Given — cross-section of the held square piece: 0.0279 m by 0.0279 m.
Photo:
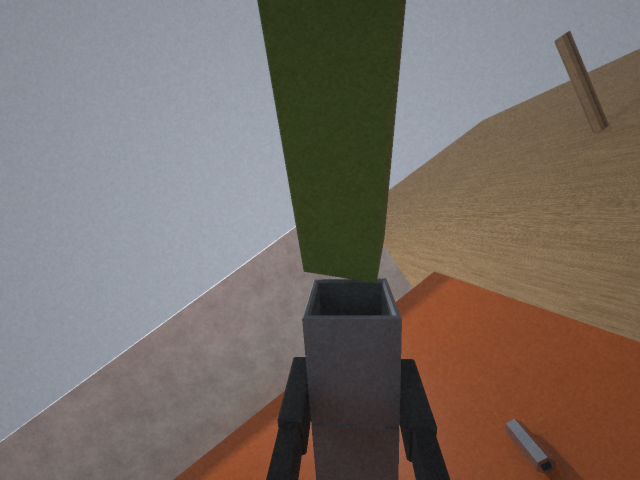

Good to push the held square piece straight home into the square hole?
No. Swing the held square piece's back end 23.2° further from the camera, pivoting on its leading end. Twist it 12.9° anticlockwise, as seen from its back end. Shift the held square piece 0.8 mm to the right and 7.5 mm nearer to the camera. Then slide it straight in.

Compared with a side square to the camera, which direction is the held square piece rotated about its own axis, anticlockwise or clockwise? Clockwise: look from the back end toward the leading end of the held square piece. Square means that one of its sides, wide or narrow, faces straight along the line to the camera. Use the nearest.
clockwise
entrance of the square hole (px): (350, 295)
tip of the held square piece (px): (346, 253)
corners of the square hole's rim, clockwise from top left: (318, 281), (381, 280), (392, 314), (310, 314)
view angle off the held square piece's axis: 49.1°
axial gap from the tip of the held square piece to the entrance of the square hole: 15.2 mm
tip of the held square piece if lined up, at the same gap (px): (348, 259)
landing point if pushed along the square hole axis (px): (347, 287)
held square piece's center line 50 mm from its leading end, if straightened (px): (341, 122)
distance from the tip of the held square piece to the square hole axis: 7.5 mm
